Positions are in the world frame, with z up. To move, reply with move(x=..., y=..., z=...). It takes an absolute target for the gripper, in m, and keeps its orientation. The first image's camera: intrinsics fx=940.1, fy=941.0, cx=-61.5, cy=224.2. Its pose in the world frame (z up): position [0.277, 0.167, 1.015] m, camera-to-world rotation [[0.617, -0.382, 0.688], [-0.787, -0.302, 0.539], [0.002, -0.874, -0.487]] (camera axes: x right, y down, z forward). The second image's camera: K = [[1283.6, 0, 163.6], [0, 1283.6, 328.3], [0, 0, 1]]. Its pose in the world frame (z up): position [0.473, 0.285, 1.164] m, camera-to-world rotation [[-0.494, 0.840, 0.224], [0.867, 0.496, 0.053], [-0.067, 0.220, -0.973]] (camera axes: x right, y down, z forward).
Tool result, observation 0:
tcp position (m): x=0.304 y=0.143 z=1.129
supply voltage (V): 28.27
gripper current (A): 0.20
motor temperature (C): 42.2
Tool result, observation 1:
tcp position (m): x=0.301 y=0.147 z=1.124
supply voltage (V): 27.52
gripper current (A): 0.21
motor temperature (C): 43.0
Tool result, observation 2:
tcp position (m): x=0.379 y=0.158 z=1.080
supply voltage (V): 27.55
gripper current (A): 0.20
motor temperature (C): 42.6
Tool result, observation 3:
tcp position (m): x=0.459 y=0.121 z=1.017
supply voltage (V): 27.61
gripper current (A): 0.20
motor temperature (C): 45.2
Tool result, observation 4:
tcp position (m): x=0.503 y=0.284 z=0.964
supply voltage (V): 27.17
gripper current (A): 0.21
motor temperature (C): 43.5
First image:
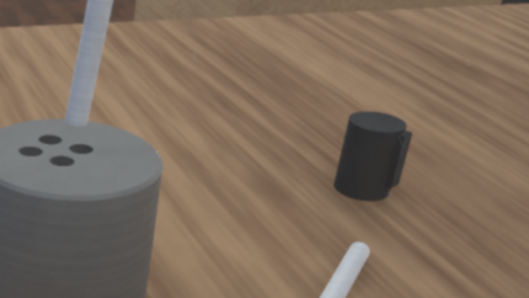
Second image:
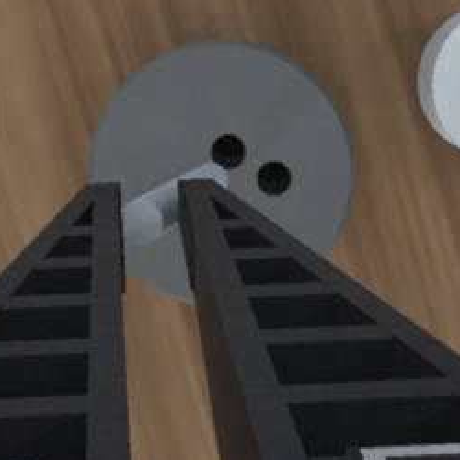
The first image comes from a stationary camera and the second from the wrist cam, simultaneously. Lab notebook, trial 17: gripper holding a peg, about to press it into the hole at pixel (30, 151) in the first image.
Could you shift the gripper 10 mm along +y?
move(x=0.503, y=0.294, z=0.964)
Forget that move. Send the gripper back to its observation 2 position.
move(x=0.379, y=0.158, z=1.080)
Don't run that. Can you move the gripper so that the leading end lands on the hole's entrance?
move(x=0.497, y=0.295, z=0.953)
